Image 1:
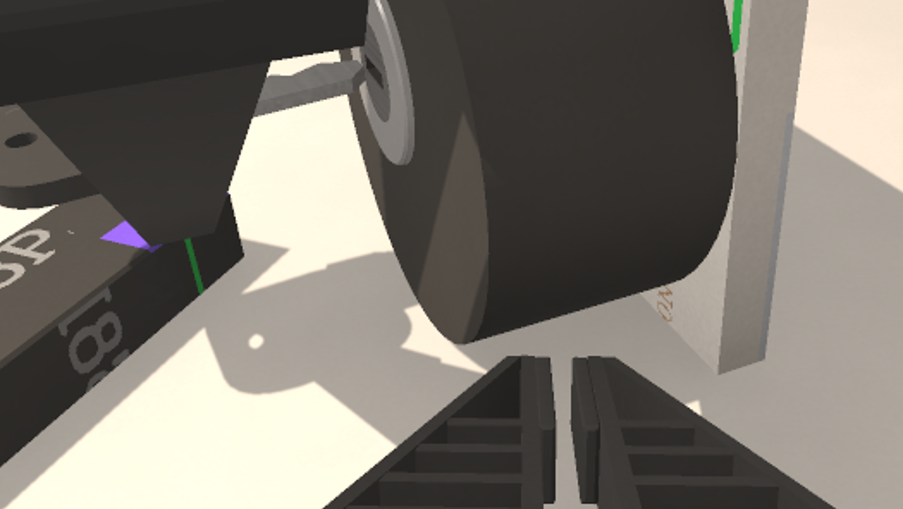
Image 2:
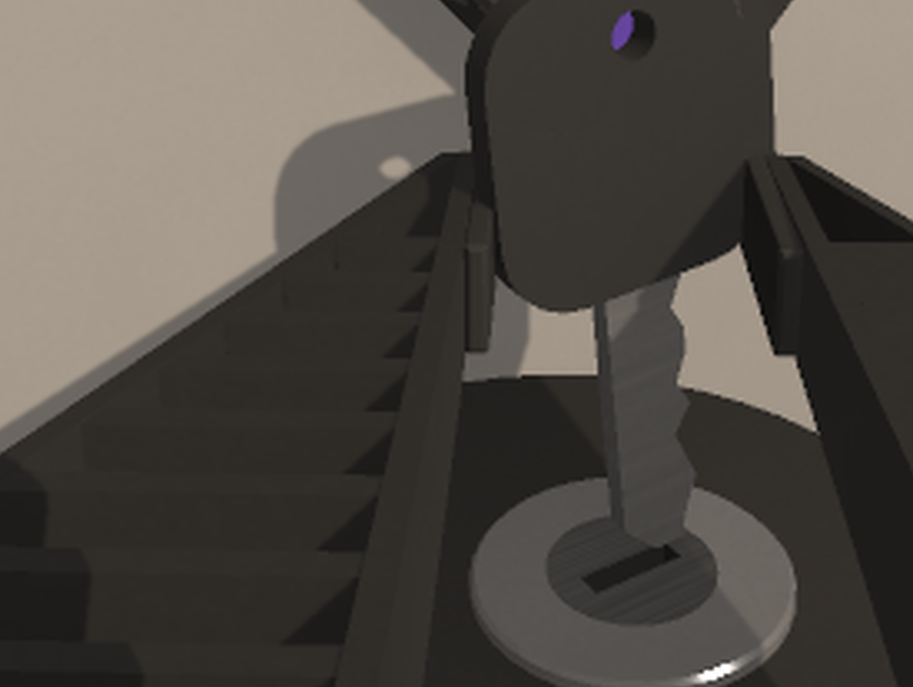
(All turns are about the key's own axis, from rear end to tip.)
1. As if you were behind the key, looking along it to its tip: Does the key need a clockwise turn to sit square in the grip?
yes

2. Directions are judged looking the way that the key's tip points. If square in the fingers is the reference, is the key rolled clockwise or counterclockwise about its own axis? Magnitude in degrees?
counterclockwise, 31°

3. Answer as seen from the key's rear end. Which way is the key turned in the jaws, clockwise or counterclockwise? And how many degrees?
counterclockwise, 31°

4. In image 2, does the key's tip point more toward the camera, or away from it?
away
